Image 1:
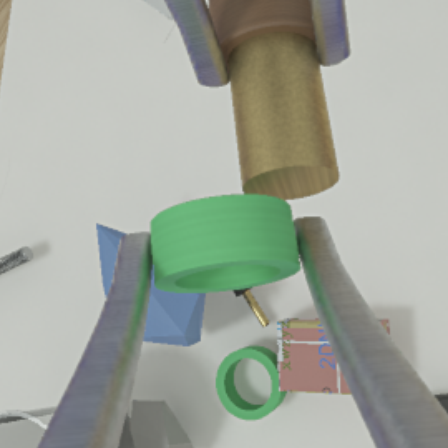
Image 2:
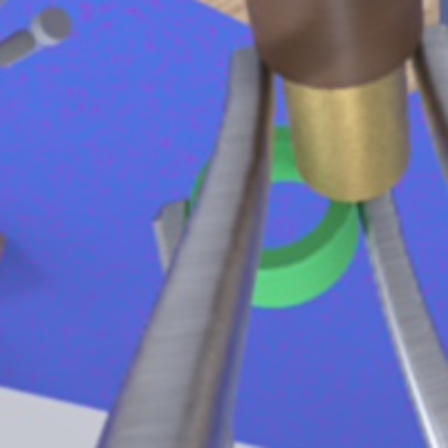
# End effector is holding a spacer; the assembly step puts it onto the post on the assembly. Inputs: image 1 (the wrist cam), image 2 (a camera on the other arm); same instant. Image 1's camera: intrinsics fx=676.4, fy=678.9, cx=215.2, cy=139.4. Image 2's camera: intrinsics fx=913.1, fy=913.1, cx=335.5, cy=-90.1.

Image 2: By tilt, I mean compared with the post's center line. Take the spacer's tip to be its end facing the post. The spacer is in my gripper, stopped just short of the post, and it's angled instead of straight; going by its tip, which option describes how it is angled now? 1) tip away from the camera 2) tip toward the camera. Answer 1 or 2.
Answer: 2

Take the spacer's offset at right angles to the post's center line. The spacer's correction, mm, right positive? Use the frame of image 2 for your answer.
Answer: 15 mm

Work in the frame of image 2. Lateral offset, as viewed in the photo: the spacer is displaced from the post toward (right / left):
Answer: Left

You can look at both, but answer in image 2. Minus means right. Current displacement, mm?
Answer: 15 mm

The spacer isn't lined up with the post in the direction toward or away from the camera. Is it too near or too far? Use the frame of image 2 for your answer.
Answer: Too near

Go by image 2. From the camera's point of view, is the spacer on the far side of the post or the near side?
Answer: The near side

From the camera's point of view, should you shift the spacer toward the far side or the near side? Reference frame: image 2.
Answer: The far side
